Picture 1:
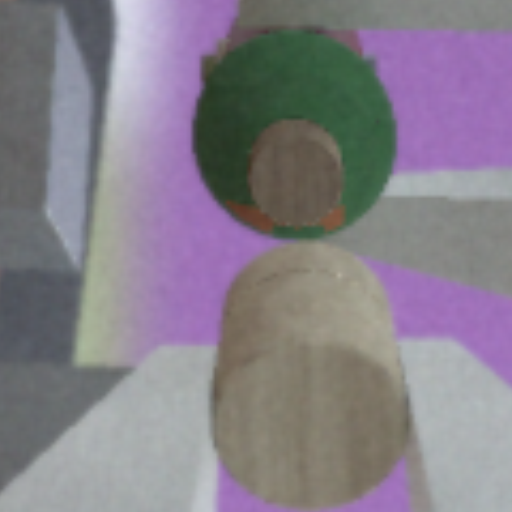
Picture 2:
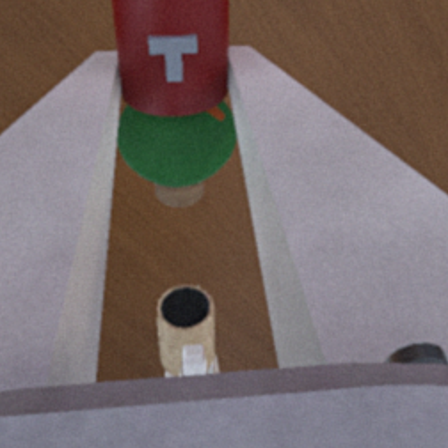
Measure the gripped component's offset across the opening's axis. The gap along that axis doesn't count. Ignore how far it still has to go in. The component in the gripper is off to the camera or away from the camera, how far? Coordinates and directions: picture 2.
Away from the camera, 0.8 mm.
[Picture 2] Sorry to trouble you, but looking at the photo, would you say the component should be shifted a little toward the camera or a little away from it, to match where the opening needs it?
toward
